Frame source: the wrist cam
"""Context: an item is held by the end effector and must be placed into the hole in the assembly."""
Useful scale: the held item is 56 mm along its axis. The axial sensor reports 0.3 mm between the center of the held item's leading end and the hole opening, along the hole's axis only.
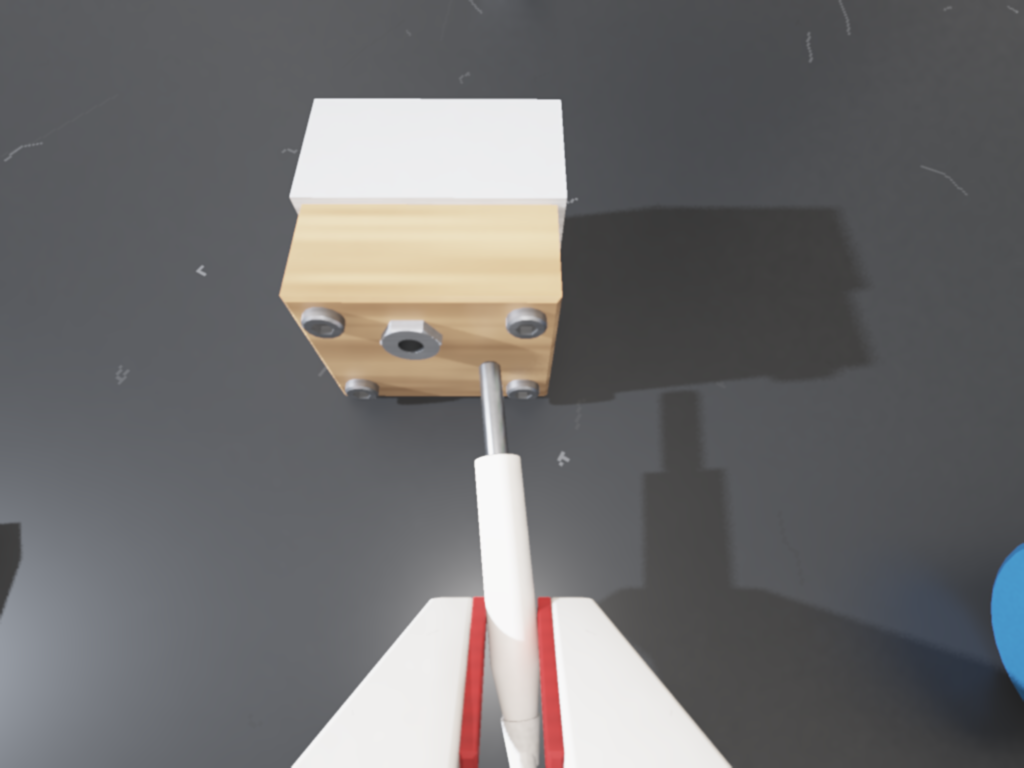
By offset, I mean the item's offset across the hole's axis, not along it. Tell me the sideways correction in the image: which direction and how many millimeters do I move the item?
Left, 14.1 mm

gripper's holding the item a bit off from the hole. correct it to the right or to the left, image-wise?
to the left

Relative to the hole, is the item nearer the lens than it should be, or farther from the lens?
Farther

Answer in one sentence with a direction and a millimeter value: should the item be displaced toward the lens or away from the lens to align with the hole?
It should be displaced 4.1 mm toward the lens.

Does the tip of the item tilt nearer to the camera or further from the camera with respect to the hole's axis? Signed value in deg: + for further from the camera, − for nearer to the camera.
-5

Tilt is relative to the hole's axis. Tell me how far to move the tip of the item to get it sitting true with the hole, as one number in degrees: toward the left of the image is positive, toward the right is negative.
-6°

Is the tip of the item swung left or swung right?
It's swung left.
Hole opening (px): (410, 345)
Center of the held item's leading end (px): (489, 363)
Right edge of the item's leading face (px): (496, 363)
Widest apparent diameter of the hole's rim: 26 px
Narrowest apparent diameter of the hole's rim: 13 px
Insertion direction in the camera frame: [0.00, -0.90, 0.44]
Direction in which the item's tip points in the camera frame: [-0.10, -0.93, 0.35]
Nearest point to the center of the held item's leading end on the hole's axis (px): (410, 347)
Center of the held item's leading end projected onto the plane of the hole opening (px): (489, 362)
